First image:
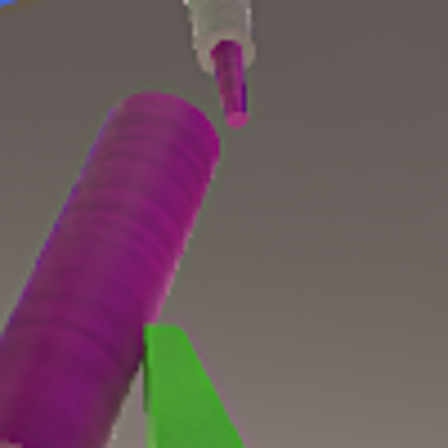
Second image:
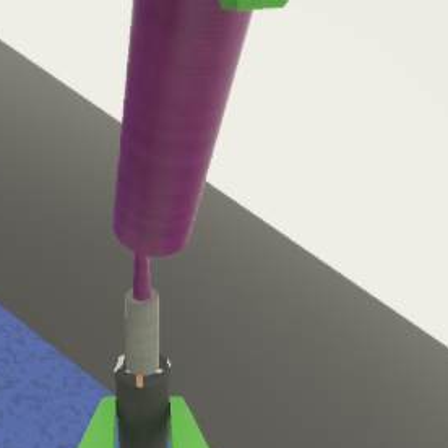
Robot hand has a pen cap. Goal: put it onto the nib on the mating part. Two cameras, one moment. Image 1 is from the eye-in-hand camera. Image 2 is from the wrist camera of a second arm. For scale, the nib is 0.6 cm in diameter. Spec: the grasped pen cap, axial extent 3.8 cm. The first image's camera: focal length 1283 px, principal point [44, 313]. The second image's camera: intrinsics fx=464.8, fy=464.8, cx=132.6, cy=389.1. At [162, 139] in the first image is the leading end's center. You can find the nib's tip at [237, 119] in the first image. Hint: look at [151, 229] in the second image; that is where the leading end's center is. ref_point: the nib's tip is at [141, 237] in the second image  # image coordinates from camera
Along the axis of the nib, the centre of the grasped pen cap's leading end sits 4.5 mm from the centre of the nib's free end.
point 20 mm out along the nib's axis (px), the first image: [263, 282]
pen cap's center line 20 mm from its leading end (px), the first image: [91, 302]
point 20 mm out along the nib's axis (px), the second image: [140, 76]
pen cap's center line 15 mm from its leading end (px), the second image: [172, 114]
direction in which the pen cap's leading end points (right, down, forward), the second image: [-0.11, 0.48, 0.87]
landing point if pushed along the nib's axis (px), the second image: [151, 261]
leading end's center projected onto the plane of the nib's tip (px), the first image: [159, 106]
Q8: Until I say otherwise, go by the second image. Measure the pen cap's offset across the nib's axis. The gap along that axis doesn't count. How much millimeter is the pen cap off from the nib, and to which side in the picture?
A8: 1.4 mm to the right
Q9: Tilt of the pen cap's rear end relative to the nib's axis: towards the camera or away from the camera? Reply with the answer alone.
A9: towards
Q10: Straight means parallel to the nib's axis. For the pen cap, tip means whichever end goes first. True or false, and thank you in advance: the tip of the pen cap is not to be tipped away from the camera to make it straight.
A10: True
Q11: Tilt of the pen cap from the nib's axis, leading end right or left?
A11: left
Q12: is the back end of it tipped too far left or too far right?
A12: right
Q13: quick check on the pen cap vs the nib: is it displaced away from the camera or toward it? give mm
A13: toward the camera, 7.0 mm
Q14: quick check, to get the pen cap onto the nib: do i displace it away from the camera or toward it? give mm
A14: away from the camera, 7.0 mm
